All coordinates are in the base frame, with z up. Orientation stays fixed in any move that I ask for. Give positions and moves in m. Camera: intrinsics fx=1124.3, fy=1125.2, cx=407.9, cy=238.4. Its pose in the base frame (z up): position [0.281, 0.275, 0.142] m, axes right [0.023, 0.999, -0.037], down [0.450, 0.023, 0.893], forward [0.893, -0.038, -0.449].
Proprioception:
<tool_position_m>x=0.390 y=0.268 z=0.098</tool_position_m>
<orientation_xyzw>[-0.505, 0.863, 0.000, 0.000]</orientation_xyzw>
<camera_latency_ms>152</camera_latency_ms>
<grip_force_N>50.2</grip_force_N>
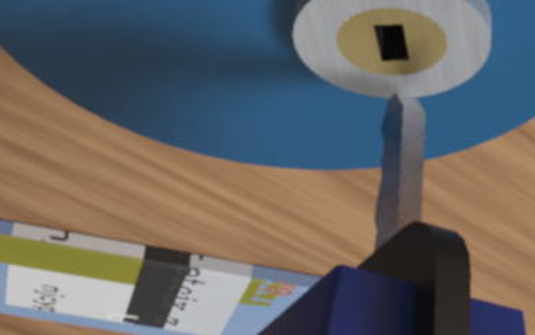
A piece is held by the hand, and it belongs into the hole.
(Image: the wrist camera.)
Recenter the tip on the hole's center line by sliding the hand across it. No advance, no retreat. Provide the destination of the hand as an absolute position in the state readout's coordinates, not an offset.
x=0.381 y=0.267 z=0.098
